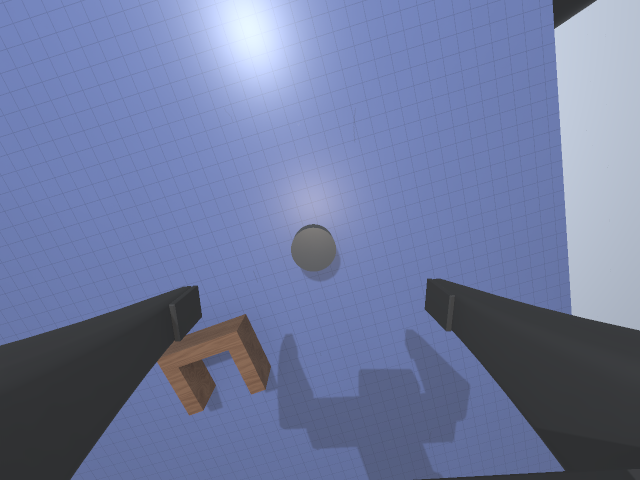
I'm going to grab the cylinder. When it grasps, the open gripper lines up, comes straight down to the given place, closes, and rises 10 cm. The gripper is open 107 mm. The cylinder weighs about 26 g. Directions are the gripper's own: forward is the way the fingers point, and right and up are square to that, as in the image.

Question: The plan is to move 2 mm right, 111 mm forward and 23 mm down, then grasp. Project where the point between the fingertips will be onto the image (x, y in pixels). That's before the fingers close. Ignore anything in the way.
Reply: (316, 268)

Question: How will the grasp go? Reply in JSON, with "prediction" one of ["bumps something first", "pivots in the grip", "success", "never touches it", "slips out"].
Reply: {"prediction": "slips out"}

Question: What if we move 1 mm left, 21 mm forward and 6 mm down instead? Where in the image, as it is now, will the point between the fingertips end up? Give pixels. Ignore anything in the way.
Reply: (311, 289)

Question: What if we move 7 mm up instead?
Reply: (314, 283)
